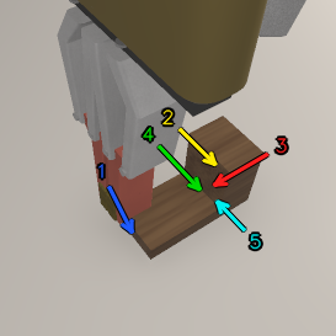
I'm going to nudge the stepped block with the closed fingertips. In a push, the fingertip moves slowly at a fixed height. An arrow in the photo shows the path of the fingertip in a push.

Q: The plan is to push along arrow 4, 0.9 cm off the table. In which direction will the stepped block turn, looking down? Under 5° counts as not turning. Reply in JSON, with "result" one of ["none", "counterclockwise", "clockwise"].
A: {"result": "none"}
